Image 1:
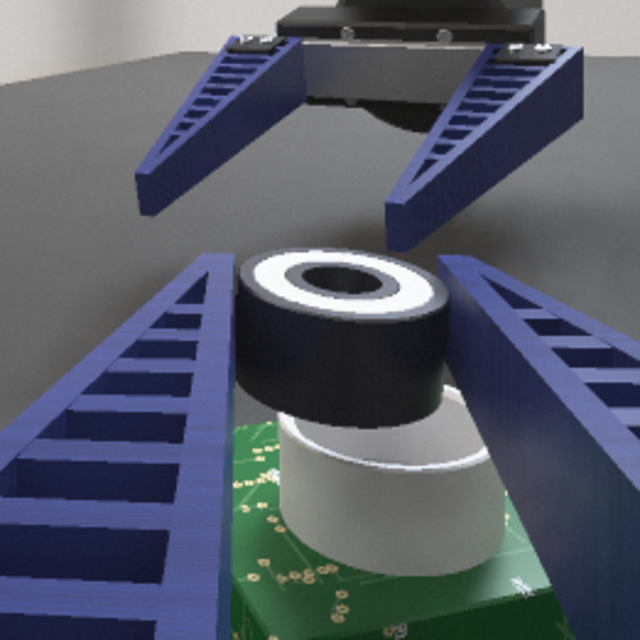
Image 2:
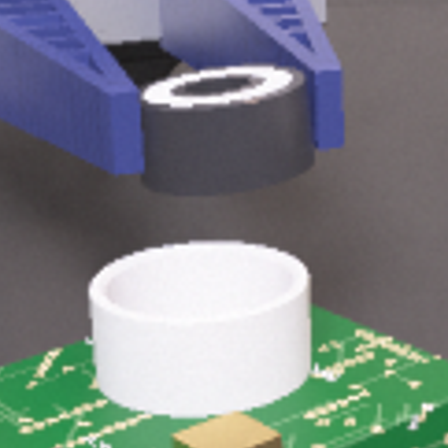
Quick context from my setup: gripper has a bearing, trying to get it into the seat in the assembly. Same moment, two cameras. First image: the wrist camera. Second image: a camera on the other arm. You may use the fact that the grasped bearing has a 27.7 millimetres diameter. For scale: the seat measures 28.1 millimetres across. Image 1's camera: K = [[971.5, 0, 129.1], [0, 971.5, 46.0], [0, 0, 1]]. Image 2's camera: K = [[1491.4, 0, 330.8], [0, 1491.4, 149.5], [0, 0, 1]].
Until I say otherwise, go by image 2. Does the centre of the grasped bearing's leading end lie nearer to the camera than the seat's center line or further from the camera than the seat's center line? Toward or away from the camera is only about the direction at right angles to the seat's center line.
further

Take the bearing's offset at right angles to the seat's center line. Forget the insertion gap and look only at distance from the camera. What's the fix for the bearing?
Move it toward the camera.

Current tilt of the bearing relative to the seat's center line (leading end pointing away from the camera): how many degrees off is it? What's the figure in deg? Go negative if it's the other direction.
-1

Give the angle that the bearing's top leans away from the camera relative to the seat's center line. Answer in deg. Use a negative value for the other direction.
1

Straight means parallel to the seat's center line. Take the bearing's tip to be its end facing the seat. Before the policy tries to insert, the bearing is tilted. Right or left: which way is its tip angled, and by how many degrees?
Right, 4 degrees

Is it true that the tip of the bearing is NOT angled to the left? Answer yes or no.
yes

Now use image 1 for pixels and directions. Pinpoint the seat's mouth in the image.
[388, 416]

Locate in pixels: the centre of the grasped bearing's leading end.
[335, 377]

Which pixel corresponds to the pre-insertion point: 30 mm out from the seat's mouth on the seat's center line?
[387, 217]

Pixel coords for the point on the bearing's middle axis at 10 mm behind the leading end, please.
[340, 305]

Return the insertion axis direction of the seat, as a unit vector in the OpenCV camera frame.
[0.02, 1.00, 0.06]

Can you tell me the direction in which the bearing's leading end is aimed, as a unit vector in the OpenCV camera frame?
[-0.04, 0.99, 0.11]

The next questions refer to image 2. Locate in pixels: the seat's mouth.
[199, 278]

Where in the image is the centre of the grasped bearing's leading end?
[228, 169]

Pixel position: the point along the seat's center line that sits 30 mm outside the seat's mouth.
[188, 82]

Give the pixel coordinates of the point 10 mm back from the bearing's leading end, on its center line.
[220, 107]

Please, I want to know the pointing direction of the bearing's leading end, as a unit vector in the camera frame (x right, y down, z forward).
[0.11, 0.96, 0.26]

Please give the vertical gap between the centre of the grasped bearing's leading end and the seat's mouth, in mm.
11.8

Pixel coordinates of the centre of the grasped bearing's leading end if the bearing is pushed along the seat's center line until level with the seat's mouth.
[232, 239]

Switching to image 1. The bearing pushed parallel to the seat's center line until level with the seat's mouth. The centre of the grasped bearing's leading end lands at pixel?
[336, 462]
